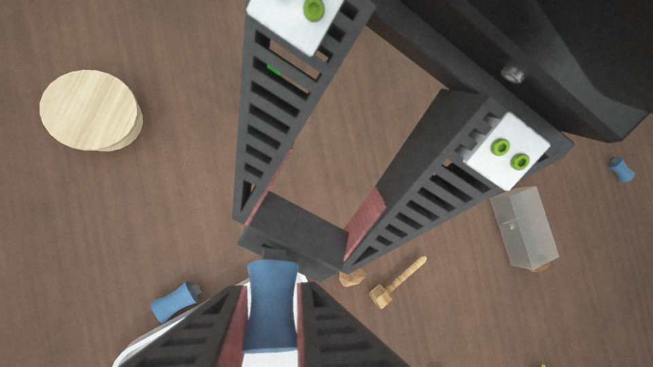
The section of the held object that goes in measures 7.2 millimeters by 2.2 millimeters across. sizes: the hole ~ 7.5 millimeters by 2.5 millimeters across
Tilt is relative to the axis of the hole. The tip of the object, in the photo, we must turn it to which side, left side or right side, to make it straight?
right

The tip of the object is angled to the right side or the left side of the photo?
It is angled to the left side.

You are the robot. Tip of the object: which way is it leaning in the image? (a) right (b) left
b

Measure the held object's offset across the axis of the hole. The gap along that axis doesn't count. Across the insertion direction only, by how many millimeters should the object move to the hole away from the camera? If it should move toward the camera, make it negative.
+2.8 mm

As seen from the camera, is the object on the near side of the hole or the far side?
near

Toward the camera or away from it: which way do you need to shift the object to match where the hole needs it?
Away

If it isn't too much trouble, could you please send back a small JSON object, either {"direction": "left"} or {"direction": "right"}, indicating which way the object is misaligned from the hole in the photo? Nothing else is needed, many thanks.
{"direction": "right"}

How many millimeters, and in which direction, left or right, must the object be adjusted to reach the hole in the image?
0.6 mm, left

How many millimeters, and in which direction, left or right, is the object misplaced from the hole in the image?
0.6 mm, right

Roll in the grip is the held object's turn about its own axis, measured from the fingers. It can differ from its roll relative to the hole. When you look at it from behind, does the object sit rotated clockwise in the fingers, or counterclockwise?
clockwise
